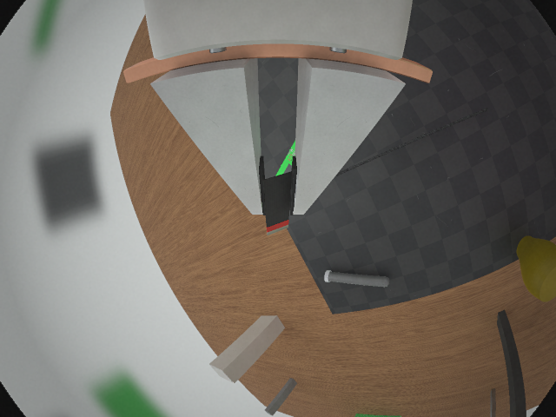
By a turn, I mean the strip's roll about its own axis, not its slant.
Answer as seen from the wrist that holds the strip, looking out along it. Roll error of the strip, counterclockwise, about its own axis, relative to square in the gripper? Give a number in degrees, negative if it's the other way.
24
